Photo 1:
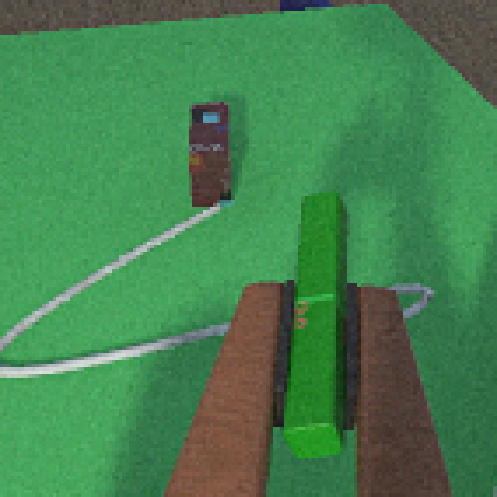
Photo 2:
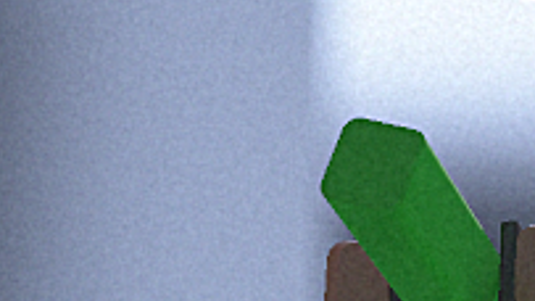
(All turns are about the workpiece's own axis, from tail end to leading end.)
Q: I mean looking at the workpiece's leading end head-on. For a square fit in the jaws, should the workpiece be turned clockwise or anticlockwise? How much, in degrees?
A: 19 degrees anticlockwise
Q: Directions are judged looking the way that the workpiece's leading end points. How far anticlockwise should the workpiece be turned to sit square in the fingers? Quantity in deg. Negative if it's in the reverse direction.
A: -19
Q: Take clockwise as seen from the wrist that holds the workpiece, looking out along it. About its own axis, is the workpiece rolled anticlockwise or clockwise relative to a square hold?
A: anticlockwise
